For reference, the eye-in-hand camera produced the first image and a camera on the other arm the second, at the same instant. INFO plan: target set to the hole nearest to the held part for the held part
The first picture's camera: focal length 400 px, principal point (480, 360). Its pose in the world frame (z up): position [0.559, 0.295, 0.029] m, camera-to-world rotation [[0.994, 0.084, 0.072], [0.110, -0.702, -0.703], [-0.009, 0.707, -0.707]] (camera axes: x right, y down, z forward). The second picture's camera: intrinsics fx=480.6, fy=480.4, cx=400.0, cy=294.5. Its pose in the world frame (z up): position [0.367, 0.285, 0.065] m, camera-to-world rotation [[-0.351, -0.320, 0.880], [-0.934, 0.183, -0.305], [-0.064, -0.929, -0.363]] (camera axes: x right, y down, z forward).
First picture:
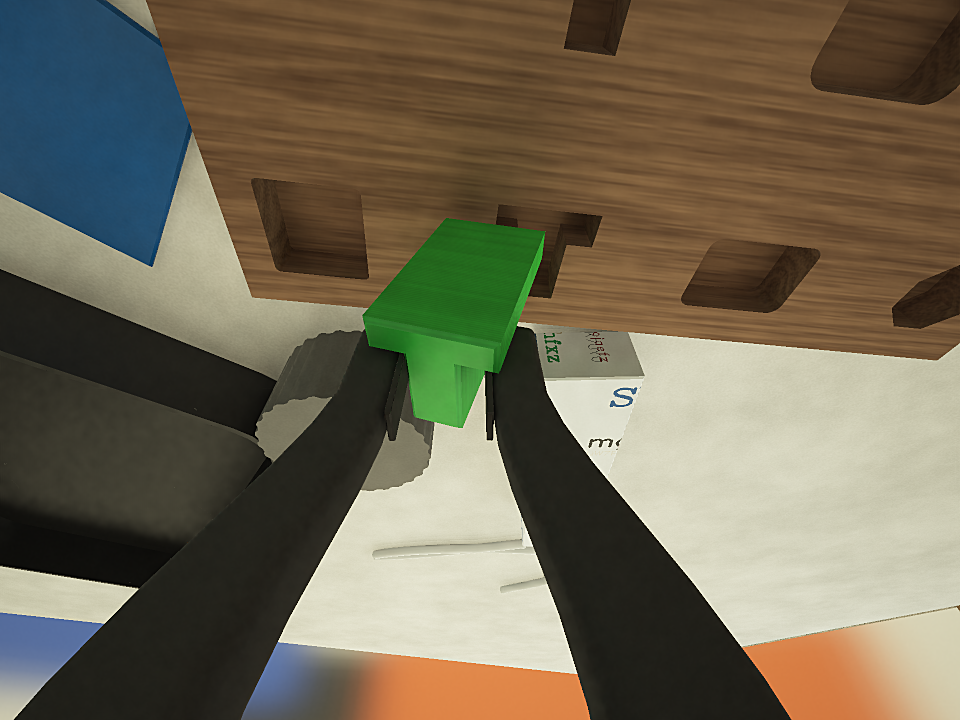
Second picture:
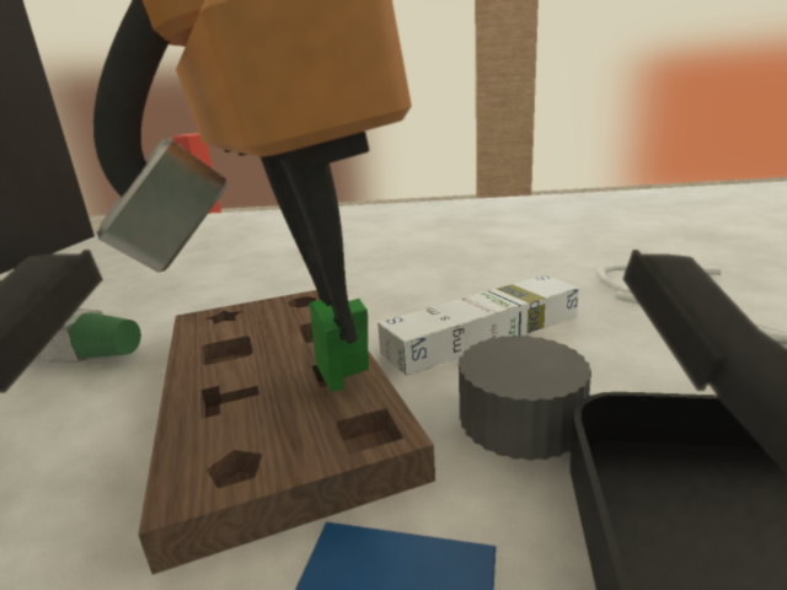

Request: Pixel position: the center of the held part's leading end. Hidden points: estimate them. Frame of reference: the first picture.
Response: (493, 268)
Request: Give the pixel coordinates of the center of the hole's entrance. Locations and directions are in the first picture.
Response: (539, 257)
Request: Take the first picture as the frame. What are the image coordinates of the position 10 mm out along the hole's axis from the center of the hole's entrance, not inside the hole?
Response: (544, 280)
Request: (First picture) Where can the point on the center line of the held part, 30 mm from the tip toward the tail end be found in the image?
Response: (449, 351)
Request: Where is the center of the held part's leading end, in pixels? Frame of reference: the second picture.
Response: (344, 371)
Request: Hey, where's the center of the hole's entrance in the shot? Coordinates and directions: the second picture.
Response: (338, 371)
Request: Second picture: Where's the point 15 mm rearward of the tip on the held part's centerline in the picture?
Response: (343, 348)
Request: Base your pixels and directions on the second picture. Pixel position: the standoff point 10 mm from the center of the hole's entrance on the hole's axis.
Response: (336, 353)
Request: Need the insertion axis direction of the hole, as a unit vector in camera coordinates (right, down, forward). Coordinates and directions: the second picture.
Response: [0.06, 0.93, 0.36]
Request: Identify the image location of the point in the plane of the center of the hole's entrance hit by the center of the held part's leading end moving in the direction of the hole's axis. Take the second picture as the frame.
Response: (345, 381)
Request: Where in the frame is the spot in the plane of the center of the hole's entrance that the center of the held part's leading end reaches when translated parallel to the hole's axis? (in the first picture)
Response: (493, 255)
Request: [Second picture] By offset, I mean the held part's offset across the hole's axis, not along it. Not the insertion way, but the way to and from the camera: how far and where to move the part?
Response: 10.6 mm farther from the camera
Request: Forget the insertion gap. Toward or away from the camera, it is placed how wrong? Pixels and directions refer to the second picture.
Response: Too much toward the camera
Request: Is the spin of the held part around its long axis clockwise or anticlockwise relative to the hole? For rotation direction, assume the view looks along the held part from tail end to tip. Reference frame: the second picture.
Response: Anticlockwise
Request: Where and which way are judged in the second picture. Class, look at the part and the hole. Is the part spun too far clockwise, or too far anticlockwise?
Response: anticlockwise
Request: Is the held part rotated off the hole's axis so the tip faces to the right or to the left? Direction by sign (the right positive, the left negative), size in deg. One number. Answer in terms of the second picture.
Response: -2
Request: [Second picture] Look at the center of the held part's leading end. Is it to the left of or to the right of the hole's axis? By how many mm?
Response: Right, 3.0 mm
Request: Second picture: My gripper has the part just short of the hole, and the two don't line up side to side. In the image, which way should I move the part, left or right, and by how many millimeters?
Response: Left, 3.0 mm
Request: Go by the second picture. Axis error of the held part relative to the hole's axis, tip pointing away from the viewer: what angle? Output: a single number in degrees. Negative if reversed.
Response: +16
